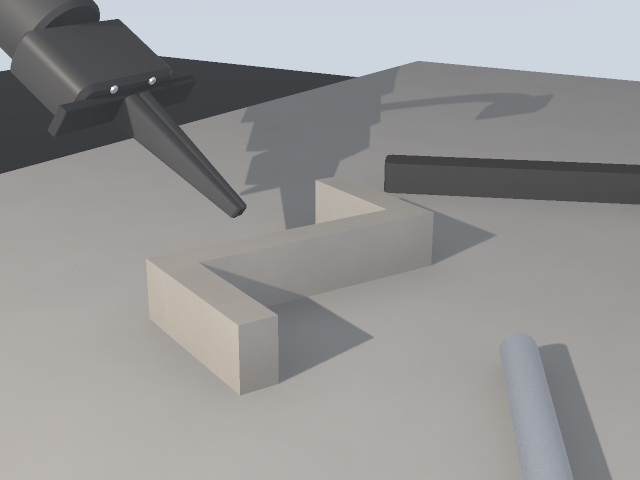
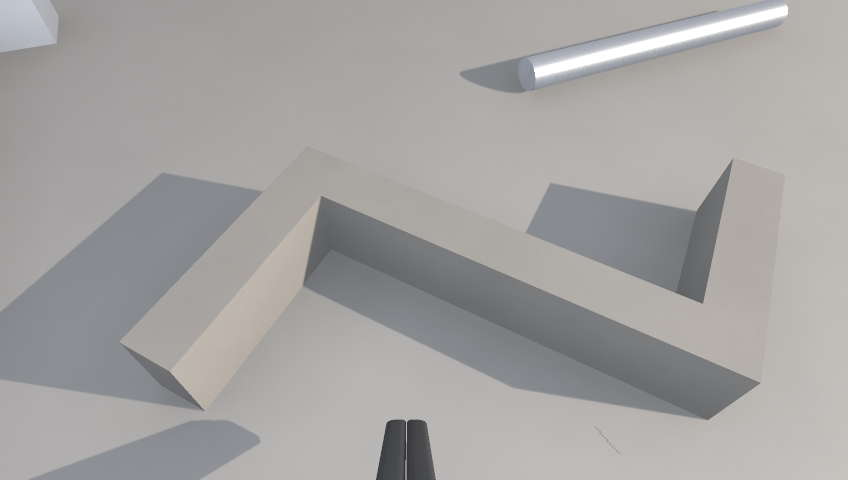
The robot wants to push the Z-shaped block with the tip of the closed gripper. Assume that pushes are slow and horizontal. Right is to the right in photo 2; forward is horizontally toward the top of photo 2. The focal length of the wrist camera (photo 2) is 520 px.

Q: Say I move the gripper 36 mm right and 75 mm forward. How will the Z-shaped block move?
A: It slides along with almost no turn.

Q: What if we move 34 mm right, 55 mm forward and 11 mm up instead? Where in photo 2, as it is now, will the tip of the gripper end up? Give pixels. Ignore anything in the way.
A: [520, 241]

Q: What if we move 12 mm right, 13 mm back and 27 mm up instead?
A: [465, 453]

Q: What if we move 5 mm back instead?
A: [406, 448]

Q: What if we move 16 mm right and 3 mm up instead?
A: [468, 426]
